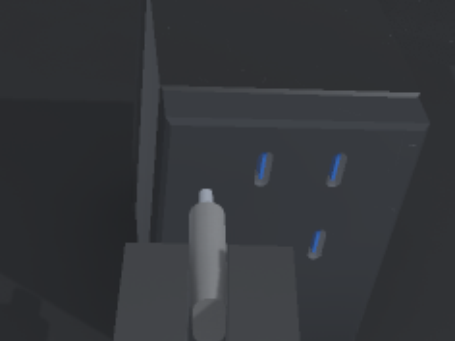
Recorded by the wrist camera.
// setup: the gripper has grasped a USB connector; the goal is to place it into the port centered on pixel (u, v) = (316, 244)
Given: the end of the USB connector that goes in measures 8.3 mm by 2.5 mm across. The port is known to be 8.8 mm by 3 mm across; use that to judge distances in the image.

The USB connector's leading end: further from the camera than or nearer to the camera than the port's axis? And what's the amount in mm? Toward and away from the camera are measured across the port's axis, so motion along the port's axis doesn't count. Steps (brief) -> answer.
Leading end at (205, 204), port at (316, 244)
Gap along the axis ≈ 7.2 mm
Pushed straight in, it lands at (202, 180)
Its miss has a component of 86.4 px nearer to the camera
Scale that way ≈ 3.44 px/mm
Offset = 86.4 / 3.44 = 25.1 mm
Answer: Nearer, 25.1 mm

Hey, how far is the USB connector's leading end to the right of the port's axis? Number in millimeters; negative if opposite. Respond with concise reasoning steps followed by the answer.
Leading end at (205, 204), port at (316, 244)
Gap along the axis ≈ 7.2 mm
Pushed straight in, it lands at (202, 180)
Its miss has a component of 98.8 px to the left
Scale that way ≈ 4.72 px/mm
Offset = 98.8 / 4.72 = 20.9 mm
Answer: -20.9

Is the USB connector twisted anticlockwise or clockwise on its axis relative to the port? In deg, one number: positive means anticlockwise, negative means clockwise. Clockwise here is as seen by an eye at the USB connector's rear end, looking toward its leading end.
5

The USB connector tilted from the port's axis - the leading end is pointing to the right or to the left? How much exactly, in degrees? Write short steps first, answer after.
Leading end at (205, 204)
30 mm back along its center line: (209, 314)
If it were straight, that would be at (222, 318)
The difference has a component of 11.7 px to the left
At about 5.75 px/mm, that's 11.7 / 5.75 = 2.0 mm
Its rear end leans asin(2.0 / 30) = 4° that way, so its leading end points to the right
Answer: Right, 4 degrees

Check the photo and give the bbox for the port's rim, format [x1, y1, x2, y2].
[307, 230, 326, 258]

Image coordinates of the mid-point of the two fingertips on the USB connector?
(208, 272)

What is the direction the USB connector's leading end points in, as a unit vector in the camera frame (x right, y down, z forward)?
[-0.02, -0.71, 0.70]

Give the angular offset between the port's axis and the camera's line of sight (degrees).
46 degrees
